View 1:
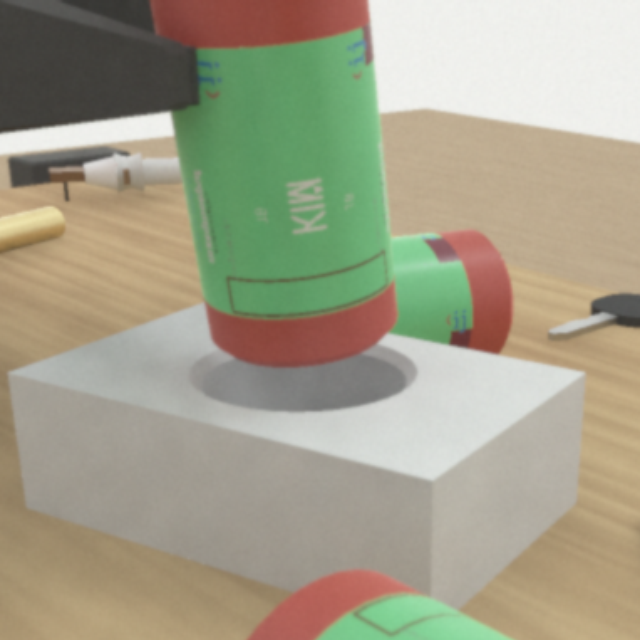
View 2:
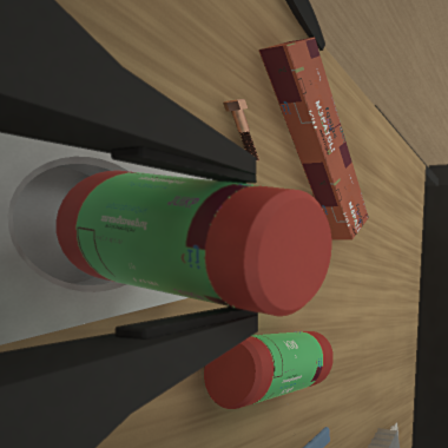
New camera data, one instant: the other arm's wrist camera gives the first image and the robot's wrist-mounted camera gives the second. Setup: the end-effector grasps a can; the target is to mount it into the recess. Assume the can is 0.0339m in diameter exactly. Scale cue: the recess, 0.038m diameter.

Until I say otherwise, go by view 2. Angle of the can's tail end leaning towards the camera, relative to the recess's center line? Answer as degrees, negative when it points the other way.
+1
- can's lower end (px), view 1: (306,332)
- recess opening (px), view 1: (304,370)
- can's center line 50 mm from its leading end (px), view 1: (267,45)
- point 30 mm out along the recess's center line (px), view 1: (299,207)
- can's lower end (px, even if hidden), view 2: (119,225)
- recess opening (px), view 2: (98,225)
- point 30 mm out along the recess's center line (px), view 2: (172,223)
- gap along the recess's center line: 8 mm
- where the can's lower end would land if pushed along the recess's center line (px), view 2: (101,225)
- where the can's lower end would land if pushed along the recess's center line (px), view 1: (307,372)
